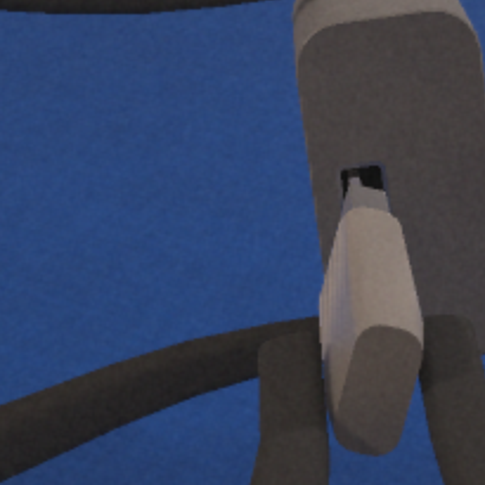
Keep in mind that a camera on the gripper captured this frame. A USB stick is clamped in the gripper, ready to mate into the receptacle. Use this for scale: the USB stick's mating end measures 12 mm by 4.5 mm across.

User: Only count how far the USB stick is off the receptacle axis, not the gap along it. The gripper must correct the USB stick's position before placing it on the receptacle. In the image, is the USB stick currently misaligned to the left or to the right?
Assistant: To the left
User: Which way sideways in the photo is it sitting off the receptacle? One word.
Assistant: left
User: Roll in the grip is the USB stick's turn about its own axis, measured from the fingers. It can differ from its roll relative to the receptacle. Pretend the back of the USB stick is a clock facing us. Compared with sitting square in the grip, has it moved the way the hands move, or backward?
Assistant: It has moved the way the hands move, 22°.
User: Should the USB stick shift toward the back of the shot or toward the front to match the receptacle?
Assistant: Toward the back
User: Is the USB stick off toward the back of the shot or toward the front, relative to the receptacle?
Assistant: Toward the front
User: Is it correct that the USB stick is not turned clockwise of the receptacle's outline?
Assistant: No
